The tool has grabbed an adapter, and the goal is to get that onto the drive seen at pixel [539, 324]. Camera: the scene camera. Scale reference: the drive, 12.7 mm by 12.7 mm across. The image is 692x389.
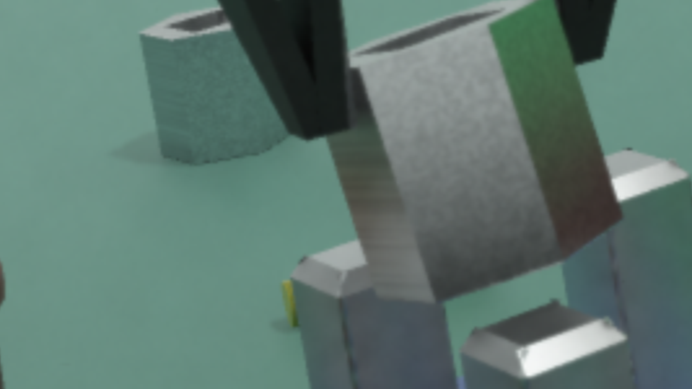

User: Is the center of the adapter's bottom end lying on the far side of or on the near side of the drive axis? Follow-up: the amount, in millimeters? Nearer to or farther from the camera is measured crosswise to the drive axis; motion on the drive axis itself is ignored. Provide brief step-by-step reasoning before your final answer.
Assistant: Bottom at (501, 261), drive at (539, 324)
Gap along the axis ≈ 2.5 mm
Pushed straight on, it lands at (505, 284)
Its miss has a component of 45.3 px to the far side
Scale that way ≈ 3.26 px/mm
Offset = 45.3 / 3.26 = 13.9 mm
Answer: 13.9 mm to the far side

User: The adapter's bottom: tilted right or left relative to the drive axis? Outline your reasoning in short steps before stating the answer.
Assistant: Bottom at (501, 261)
20 mm back along its center line: (442, 76)
If it were straight, that would be at (470, 73)
The difference has a component of 28.9 px left
At about 9.75 px/mm, that's 28.9 / 9.75 = 3.0 mm
Its top leans asin(3.0 / 20) = 9° that way, so its bottom points right
Answer: Right

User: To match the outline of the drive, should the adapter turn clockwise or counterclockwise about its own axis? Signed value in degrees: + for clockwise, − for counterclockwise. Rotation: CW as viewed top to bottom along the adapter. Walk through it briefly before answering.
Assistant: Across its bottom, its midline runs from (406, 303) to (592, 220)
Matched to the drive, that would run from (406, 303) to (592, 220)
So it's rolled about 0°
Answer: 0

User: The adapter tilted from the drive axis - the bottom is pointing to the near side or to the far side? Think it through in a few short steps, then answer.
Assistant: If it were straight, the adapter would be seen about 72° from end-on
It's seen about 80° from end-on
Its top leans 80 - 72 = 8° to the far side, so its bottom points to the near side
Answer: Near side

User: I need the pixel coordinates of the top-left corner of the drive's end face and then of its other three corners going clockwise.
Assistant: (467, 329), (556, 297), (612, 318), (522, 352)

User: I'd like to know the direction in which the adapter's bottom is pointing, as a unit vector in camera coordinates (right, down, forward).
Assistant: [0.31, 0.95, 0.00]

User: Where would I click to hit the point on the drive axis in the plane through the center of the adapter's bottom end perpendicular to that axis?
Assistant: (535, 299)
